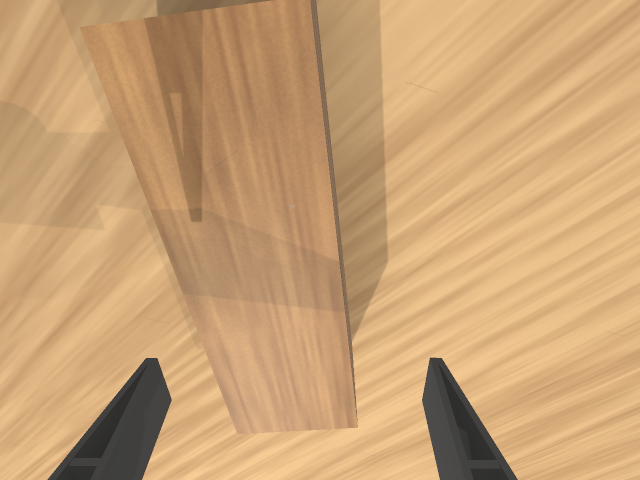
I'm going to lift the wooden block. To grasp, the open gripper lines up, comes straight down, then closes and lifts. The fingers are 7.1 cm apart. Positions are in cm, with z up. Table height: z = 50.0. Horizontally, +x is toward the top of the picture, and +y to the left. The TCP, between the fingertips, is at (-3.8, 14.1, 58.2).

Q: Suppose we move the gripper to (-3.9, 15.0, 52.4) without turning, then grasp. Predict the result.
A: It's held firmly, and lifts cleanly.

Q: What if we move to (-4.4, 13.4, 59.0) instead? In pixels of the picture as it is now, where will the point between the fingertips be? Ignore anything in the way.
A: (318, 423)

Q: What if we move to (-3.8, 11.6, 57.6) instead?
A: (383, 365)
